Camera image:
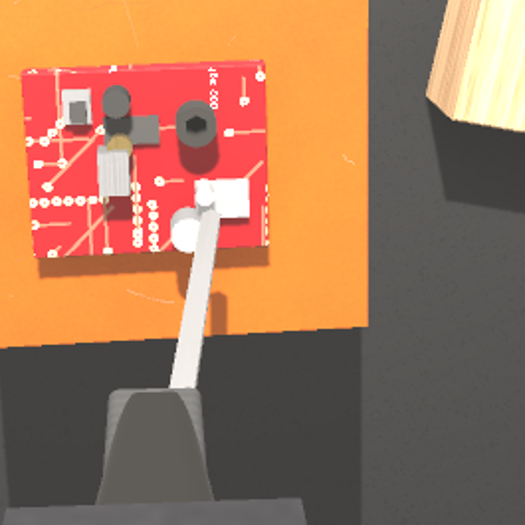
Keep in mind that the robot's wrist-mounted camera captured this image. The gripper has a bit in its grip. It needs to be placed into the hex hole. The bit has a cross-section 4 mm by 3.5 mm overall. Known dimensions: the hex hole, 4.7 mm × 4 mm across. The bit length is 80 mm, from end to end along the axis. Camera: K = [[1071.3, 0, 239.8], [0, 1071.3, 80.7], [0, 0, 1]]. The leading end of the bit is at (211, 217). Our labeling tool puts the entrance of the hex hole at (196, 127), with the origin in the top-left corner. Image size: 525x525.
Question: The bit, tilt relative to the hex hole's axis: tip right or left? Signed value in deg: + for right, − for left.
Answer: +8

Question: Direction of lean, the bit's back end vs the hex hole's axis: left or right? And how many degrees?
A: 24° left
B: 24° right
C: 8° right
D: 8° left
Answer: D

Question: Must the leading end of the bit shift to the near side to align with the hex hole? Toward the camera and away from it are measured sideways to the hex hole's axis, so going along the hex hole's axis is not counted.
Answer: yes

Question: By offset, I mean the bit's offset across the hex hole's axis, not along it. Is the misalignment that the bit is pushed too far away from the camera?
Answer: Yes

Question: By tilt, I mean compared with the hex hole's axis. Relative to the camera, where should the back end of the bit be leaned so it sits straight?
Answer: Toward the camera

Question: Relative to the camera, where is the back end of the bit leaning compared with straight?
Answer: Away from the camera
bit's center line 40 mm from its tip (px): (191, 337)
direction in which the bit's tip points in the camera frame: [0.05, -0.33, 0.94]
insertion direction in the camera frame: [-0.08, -0.22, 0.97]
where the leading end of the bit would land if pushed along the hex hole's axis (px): (209, 205)
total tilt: 10°
